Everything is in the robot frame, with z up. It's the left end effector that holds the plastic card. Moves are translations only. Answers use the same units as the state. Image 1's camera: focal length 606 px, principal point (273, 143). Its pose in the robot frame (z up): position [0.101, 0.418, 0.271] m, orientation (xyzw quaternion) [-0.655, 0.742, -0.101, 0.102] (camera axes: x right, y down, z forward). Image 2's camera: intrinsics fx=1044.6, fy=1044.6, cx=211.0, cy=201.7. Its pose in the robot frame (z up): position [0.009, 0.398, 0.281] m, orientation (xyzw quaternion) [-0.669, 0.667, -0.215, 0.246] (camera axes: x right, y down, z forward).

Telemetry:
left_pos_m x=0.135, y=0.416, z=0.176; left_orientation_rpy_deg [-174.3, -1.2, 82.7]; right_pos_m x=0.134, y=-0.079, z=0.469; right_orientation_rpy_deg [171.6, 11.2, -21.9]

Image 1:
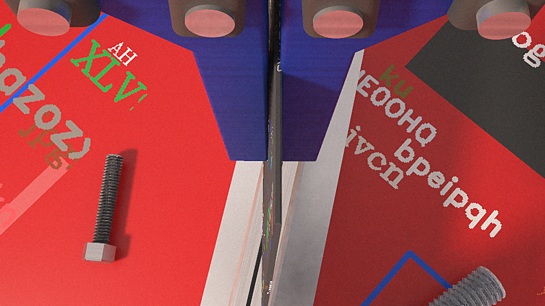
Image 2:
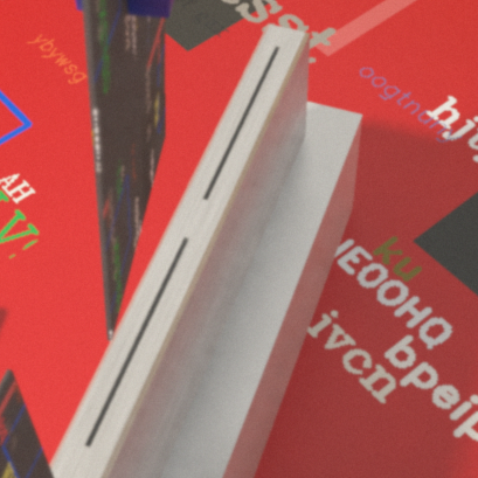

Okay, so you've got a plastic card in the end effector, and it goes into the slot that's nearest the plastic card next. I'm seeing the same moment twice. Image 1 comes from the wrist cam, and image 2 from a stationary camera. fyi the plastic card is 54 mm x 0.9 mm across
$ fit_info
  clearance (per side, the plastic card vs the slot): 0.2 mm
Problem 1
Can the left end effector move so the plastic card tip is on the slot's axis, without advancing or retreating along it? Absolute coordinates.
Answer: x=0.130, y=0.418, z=0.176
